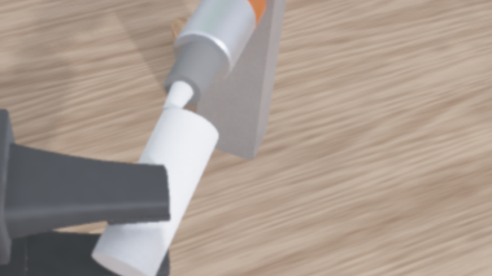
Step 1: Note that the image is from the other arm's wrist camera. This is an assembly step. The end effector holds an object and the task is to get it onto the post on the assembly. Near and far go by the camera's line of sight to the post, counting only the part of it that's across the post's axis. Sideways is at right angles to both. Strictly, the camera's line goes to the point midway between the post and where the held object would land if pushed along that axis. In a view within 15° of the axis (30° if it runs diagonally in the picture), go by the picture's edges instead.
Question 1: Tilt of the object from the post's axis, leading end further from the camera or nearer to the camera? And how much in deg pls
Nearer, 16°

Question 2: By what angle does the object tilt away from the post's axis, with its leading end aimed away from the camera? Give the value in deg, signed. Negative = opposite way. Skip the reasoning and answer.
-16

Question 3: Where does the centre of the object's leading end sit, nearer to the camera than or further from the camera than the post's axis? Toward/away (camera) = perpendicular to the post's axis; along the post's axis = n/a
Nearer
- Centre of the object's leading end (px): x=190, y=124
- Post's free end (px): x=168, y=112
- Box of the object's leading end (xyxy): [162, 107, 218, 141]
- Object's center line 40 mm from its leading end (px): x=129, y=252
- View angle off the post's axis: 50°
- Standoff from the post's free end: 2.5 mm
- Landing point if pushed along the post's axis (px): x=194, y=118
